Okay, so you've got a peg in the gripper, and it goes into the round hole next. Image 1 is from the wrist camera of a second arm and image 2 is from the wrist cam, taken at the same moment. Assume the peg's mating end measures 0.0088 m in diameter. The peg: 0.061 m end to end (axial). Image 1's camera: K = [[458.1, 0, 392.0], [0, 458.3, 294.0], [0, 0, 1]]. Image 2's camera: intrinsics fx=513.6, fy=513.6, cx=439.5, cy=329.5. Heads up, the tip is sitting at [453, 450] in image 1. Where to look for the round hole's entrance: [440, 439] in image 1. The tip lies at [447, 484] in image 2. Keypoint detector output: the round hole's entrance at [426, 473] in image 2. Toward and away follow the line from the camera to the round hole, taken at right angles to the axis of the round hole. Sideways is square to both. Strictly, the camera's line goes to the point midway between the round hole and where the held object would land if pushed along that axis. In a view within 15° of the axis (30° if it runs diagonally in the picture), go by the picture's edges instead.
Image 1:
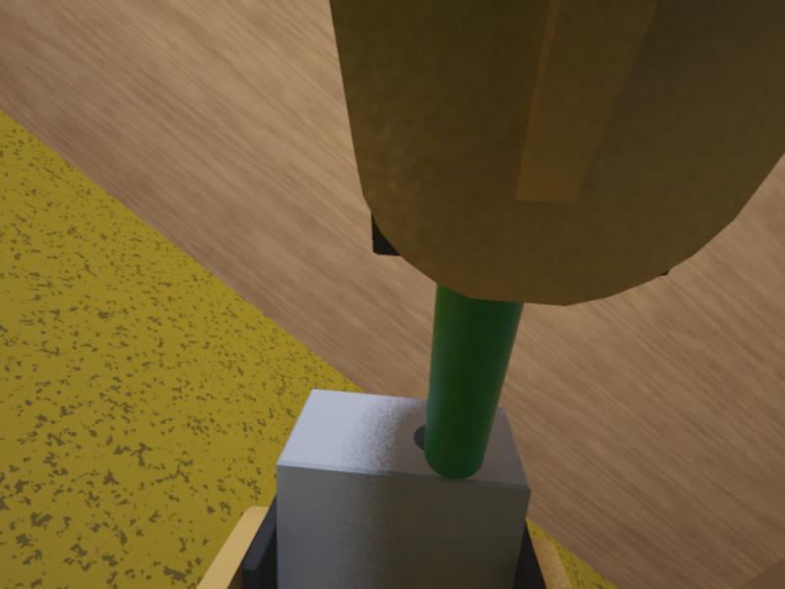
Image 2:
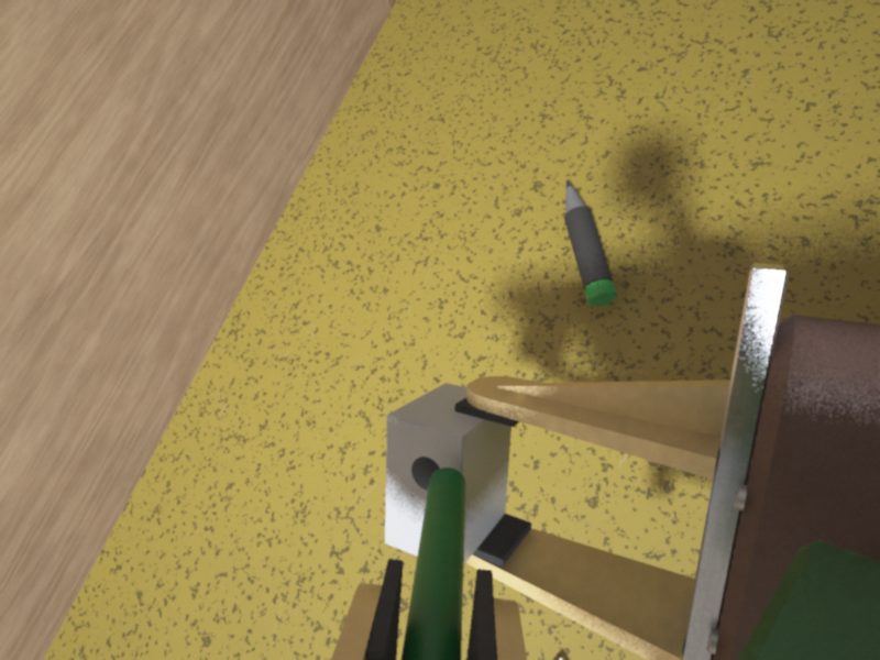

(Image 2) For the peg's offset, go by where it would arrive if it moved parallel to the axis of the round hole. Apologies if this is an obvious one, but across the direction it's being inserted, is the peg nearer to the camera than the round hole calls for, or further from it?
nearer
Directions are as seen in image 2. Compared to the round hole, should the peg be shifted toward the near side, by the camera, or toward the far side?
Toward the far side, 6.1 mm.
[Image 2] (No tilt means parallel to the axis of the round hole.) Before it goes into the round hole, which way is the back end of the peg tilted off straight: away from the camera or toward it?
The back end is tilted 15.9° toward the camera.
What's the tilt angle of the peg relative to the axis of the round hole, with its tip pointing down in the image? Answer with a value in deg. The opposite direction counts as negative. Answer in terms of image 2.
-20.6
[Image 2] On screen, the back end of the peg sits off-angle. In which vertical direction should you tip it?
Up
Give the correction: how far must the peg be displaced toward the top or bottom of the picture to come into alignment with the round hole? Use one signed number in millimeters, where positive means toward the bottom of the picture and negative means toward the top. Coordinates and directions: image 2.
-5.0 mm
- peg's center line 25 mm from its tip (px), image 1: [473, 335]
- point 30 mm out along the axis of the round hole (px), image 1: [461, 261]
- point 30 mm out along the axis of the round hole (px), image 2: [349, 535]
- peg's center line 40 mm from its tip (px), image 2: [434, 619]
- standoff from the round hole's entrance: 3.6 mm
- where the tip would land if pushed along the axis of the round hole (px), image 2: [454, 477]
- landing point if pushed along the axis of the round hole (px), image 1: [451, 471]
